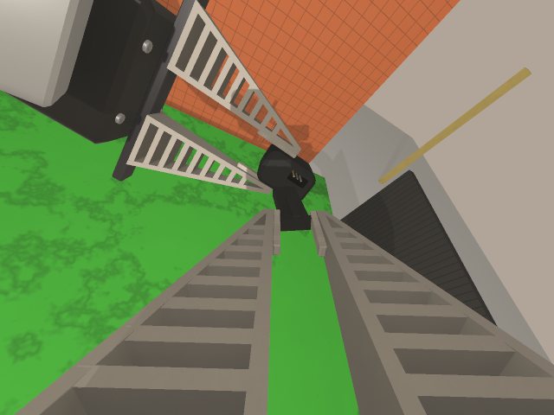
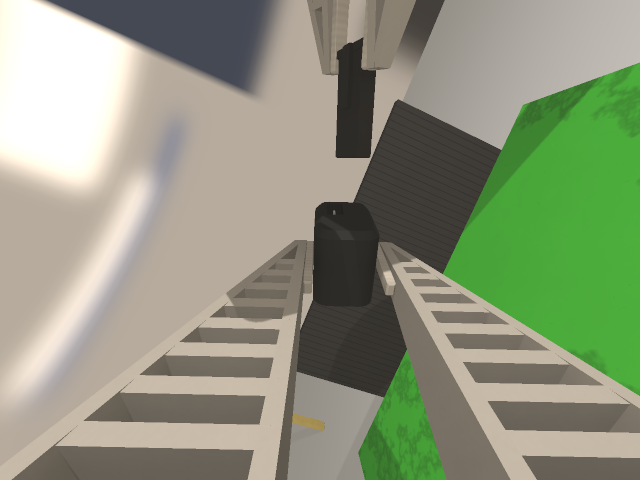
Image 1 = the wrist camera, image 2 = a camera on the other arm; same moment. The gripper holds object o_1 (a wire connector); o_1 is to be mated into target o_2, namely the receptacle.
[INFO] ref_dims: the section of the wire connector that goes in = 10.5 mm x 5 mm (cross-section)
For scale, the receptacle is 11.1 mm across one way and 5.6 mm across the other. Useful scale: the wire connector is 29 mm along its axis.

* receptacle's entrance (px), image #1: (297, 179)
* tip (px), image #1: (283, 190)
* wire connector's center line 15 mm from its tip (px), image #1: (289, 206)
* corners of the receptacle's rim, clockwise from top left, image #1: (292, 170), (308, 181), (302, 188), (286, 178)
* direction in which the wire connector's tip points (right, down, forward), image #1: [-0.14, -0.50, 0.85]
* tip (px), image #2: (352, 157)
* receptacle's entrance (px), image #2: (334, 209)
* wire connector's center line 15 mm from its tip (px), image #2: (355, 103)
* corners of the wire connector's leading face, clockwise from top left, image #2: (335, 157), (356, 157), (370, 158), (348, 158)
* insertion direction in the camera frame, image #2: [-0.03, 0.90, 0.43]
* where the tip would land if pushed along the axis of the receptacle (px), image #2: (348, 216)
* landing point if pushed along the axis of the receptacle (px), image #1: (282, 178)
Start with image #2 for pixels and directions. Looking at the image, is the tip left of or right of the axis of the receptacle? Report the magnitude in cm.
0.47 cm right
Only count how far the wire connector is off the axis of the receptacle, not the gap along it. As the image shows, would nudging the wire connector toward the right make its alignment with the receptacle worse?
Yes
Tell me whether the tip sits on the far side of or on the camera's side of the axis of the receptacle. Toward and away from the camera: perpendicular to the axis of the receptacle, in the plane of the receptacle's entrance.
camera's side
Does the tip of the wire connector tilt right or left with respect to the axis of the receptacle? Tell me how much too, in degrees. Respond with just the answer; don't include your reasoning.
1° right
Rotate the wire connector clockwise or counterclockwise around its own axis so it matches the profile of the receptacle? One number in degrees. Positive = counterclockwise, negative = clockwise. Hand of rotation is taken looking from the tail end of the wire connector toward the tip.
-32
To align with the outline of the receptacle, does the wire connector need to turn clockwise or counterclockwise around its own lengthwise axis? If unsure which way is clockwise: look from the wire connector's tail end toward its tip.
clockwise
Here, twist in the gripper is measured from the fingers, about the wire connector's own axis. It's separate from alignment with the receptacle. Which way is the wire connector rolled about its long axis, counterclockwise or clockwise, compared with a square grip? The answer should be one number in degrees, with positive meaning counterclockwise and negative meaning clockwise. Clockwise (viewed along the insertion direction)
0
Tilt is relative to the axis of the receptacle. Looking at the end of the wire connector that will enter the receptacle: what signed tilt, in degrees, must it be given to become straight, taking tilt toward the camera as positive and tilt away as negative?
-10°
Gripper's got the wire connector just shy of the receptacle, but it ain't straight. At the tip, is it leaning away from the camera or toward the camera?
Toward
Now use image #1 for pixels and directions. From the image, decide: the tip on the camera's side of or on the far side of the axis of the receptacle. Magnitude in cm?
0.20 cm to the camera's side
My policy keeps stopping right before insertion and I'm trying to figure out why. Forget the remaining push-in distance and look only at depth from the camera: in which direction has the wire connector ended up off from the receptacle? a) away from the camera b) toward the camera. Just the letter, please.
b
